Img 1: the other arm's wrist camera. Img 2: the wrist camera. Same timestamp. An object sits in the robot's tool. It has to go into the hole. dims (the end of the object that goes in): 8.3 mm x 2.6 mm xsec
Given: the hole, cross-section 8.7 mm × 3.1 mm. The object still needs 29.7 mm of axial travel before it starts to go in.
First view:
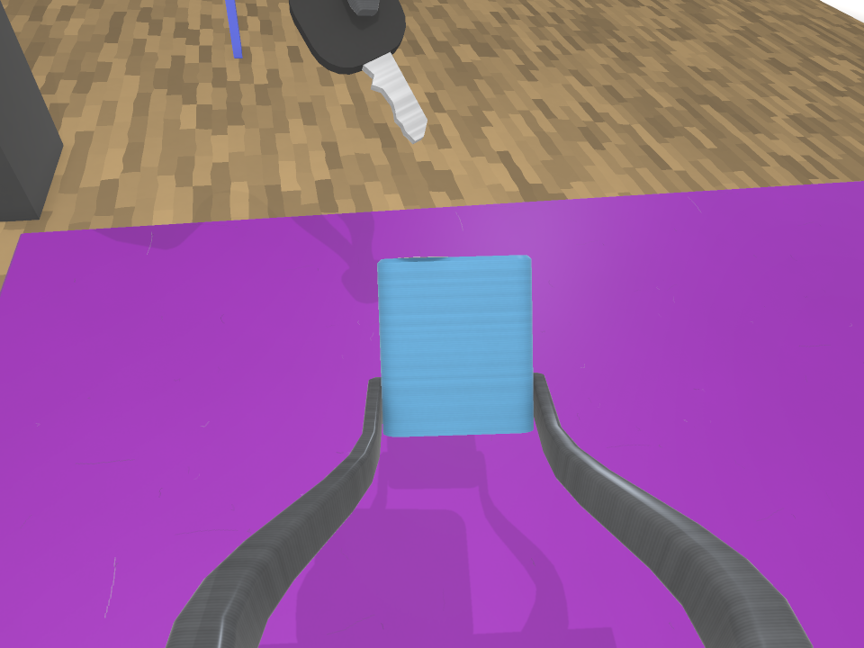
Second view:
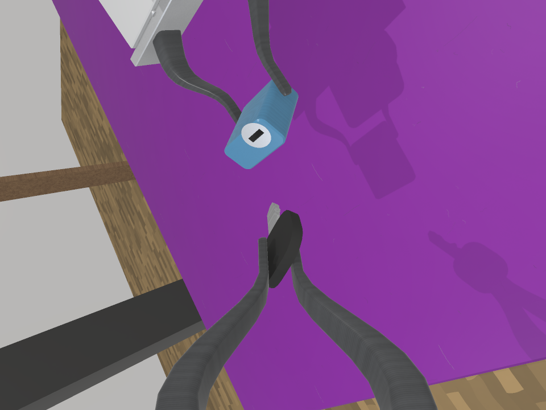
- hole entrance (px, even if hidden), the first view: (422, 258)
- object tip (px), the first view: (418, 140)
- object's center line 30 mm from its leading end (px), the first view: (354, 25)
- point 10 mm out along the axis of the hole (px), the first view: (421, 211)
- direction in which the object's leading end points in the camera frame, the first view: [0.50, 0.85, 0.15]
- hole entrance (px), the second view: (256, 135)
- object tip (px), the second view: (273, 205)
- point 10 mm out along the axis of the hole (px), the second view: (250, 149)
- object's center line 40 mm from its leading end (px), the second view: (280, 260)
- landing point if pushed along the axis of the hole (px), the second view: (286, 159)
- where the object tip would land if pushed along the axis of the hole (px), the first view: (421, 262)
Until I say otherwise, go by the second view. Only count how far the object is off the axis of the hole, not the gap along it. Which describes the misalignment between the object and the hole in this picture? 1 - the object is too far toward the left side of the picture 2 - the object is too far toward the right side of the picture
2
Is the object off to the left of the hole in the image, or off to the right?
It's off to the right.
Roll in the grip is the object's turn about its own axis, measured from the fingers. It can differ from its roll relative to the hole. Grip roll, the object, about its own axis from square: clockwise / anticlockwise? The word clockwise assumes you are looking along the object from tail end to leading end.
clockwise
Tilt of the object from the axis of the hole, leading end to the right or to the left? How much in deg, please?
left, 8°
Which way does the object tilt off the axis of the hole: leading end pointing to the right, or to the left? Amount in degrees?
left, 8°
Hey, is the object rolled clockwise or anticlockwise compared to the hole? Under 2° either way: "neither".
anticlockwise
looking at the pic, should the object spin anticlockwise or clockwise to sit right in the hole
clockwise
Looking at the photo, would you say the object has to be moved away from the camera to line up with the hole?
No
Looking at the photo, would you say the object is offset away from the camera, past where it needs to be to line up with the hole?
Yes
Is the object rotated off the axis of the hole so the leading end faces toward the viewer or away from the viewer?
away
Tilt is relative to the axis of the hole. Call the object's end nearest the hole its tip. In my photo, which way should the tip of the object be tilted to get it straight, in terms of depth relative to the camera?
Toward the camera
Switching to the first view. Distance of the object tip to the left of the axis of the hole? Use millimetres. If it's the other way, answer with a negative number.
0
